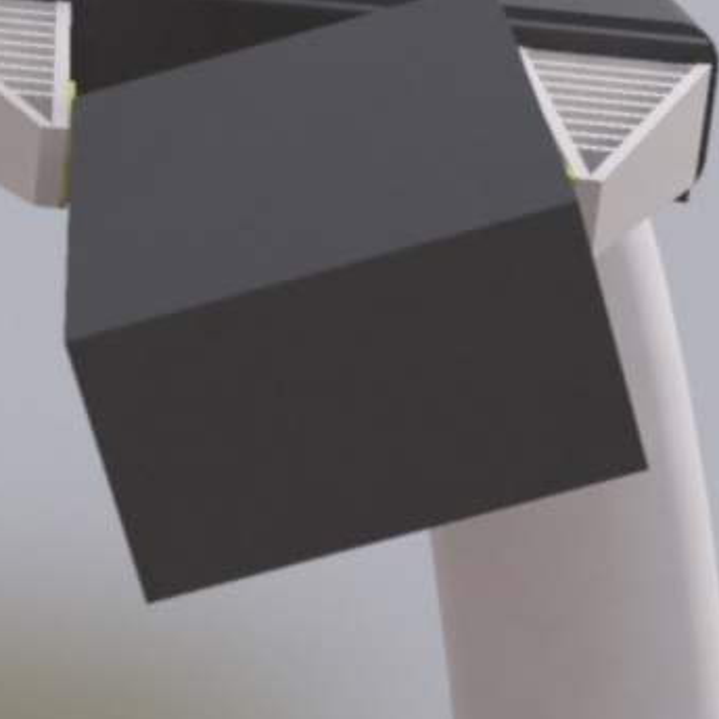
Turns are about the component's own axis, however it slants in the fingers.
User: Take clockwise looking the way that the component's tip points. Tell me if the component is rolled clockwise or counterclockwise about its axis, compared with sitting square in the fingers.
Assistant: Clockwise
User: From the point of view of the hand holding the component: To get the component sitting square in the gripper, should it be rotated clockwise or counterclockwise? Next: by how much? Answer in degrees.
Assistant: 22.1 deg counterclockwise
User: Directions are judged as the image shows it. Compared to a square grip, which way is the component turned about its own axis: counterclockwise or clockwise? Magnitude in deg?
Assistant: 22.1 deg counterclockwise
